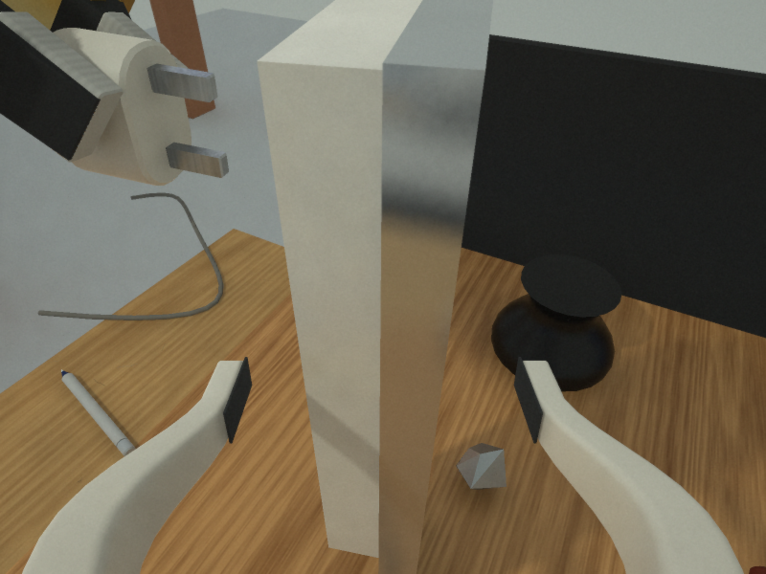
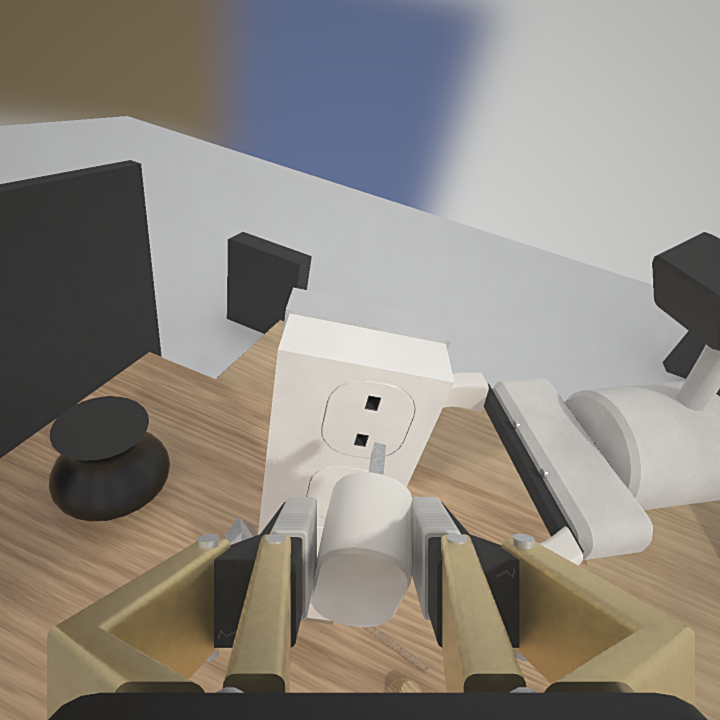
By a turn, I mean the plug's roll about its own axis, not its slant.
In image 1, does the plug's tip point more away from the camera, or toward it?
toward

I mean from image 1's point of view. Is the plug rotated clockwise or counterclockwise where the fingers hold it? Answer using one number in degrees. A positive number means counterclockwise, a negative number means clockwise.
11
